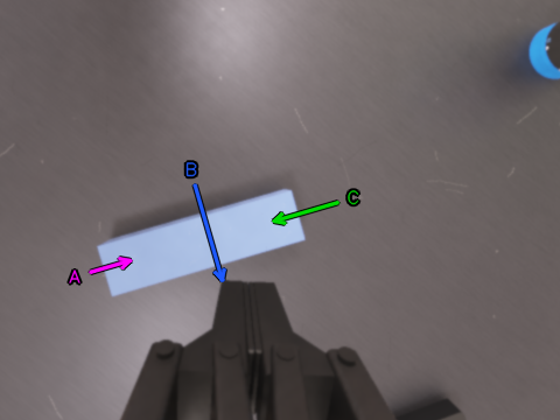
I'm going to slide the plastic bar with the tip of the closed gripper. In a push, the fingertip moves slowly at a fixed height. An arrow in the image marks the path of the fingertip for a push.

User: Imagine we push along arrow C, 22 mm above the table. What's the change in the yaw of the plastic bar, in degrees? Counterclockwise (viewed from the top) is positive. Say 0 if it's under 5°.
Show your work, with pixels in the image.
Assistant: The push goes from [337, 202] to [274, 221].
In the image, it goes mostly left.
The center of mass is at [203, 239].
The push's line passes through the center of mass.
Pushing left, through the center of mass, slides it with almost no turn.
Answer: 0
